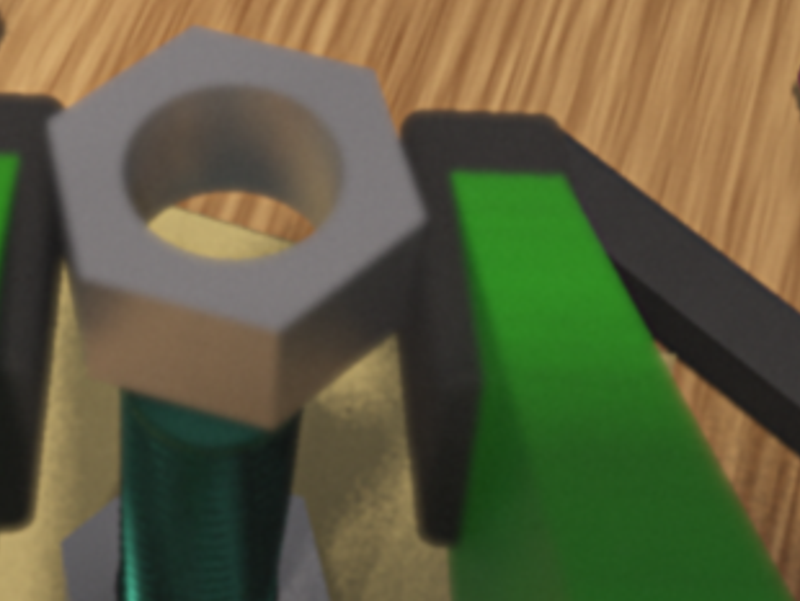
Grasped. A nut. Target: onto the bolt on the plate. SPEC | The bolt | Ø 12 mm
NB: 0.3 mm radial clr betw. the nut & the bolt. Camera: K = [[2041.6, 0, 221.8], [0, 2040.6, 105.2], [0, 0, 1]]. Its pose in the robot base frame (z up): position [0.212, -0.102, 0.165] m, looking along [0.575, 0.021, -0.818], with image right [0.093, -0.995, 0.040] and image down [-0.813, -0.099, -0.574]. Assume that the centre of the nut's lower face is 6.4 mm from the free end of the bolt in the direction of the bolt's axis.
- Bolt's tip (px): (214, 364)
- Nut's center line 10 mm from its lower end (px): (233, 171)
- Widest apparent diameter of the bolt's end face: 186 px
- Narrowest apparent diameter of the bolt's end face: 165 px
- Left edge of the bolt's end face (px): (121, 357)
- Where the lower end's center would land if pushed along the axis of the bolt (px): (226, 326)
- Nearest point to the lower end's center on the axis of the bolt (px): (218, 313)
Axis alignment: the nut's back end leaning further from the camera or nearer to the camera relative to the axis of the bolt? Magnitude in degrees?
Further, 5 degrees
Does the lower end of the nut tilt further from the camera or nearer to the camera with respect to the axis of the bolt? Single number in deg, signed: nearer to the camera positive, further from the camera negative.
+5
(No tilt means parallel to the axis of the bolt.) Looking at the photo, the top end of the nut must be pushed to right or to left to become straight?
right
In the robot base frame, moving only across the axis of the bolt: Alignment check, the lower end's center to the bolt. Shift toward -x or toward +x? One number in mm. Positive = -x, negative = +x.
+2.7
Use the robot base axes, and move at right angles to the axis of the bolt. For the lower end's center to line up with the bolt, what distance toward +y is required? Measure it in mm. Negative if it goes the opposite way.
+0.5
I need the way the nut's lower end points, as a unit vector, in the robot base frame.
[-0.08, -0.04, -1.00]
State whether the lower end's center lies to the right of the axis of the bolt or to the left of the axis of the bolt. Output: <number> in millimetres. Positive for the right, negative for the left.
+0.5
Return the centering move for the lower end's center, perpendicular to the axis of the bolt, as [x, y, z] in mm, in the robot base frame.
[-2.7, 0.5, 0.0]
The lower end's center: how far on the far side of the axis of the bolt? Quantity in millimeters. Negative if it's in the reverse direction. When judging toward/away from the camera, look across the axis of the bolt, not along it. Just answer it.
+2.7
